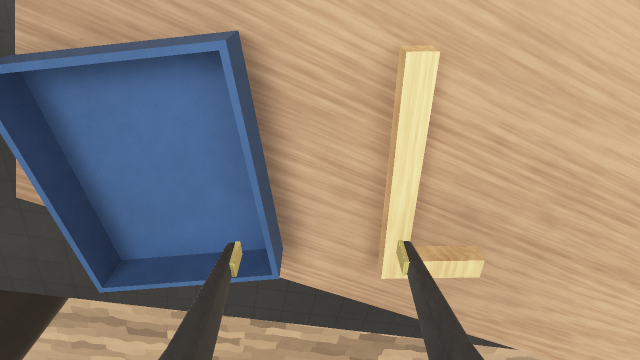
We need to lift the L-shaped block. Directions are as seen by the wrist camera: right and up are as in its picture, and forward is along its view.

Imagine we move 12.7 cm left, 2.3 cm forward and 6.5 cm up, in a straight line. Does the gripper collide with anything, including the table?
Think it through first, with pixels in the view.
Path of the gripper's tip: [319, 246] to [90, 121]
Height above the table: 6.7 cm to 1.3 cm
After 13.0 cm, a finger hits the tray at [17, 149].
Answer: Yes

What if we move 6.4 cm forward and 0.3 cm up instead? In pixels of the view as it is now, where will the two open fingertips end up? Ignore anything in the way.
[263, 224] and [376, 223]

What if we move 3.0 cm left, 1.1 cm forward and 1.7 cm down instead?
[189, 275] and [335, 274]
